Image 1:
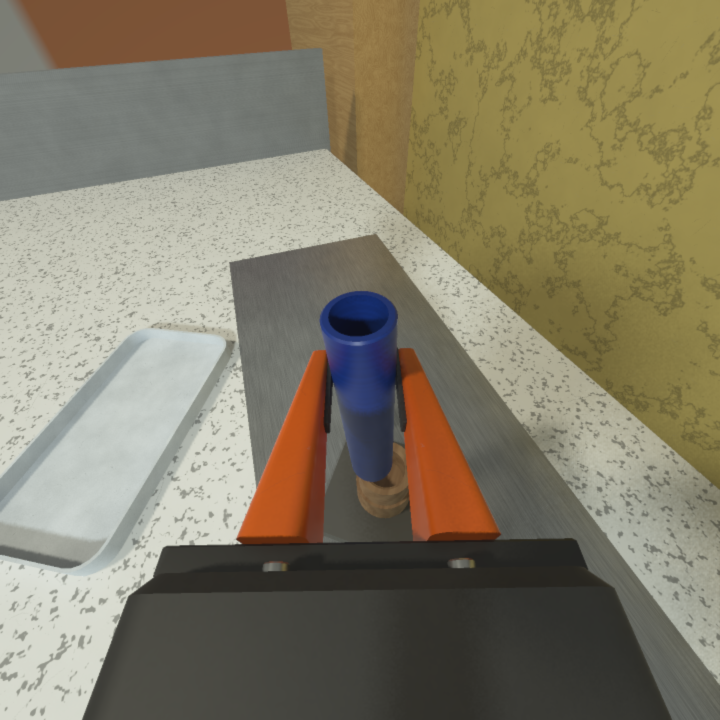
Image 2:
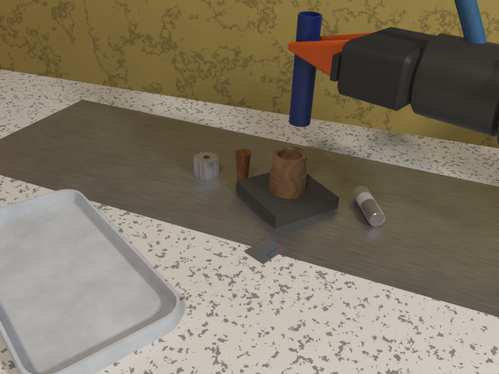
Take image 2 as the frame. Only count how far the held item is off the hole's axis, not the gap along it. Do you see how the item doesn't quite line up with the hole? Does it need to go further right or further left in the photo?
It needs to go further left.
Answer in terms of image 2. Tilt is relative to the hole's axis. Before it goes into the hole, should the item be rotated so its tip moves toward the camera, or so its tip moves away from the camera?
It should be rotated so its tip moves toward the camera.
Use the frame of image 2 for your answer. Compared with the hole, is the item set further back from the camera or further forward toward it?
Further forward
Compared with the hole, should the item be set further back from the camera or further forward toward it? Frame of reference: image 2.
Further back
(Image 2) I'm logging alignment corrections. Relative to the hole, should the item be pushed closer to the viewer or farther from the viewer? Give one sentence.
It should be pushed farther from the viewer.
